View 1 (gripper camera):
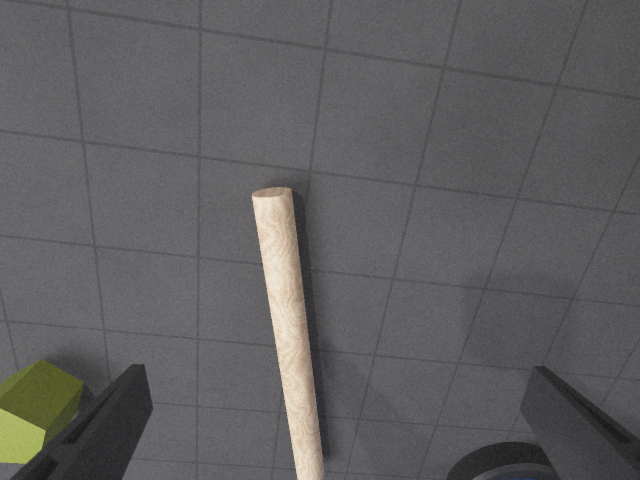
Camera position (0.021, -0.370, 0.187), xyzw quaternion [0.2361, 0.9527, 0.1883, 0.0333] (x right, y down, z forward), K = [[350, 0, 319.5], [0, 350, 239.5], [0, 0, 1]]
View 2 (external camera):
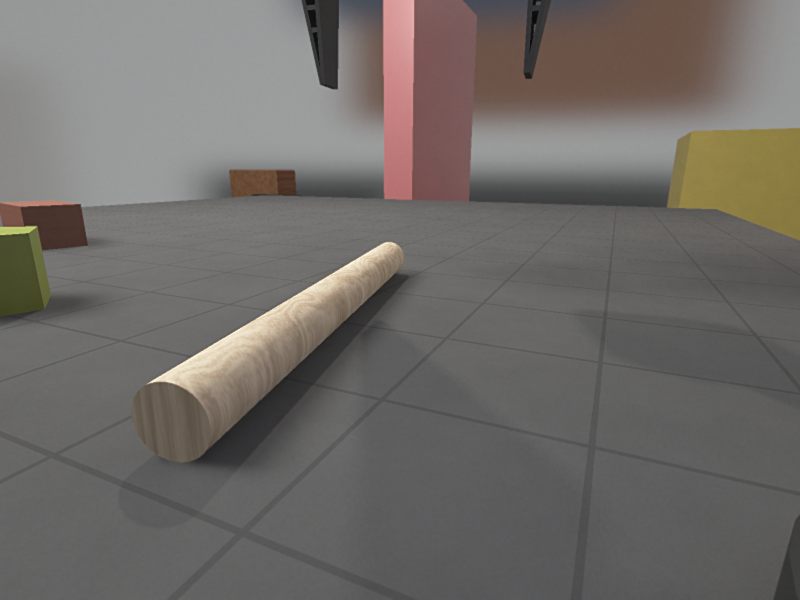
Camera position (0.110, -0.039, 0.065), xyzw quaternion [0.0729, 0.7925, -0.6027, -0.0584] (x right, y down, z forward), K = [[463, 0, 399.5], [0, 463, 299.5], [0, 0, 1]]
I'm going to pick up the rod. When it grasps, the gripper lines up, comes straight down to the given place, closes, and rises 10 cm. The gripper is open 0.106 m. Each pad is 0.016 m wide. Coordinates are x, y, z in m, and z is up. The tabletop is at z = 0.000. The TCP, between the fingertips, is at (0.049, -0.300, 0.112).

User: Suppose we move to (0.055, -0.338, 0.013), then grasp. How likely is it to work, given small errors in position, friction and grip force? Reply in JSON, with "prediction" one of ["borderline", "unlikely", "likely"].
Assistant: {"prediction": "borderline"}

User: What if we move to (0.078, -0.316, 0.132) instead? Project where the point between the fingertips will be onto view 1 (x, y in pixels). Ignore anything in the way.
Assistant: (199, 455)

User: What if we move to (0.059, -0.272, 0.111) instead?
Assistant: (353, 456)

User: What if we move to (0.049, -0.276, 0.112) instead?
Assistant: (375, 440)
